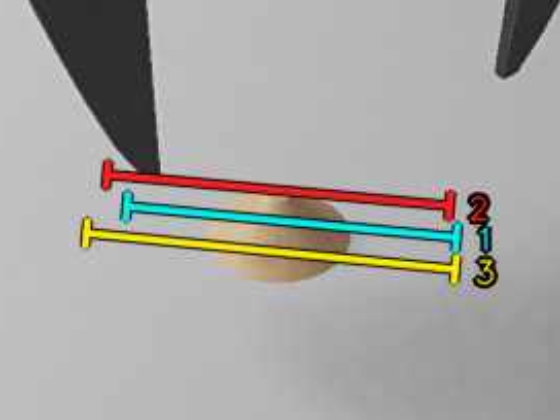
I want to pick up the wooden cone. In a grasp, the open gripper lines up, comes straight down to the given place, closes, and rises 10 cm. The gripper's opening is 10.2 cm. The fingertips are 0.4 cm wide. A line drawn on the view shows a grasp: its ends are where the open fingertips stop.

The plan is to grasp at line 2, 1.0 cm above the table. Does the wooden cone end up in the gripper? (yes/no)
no
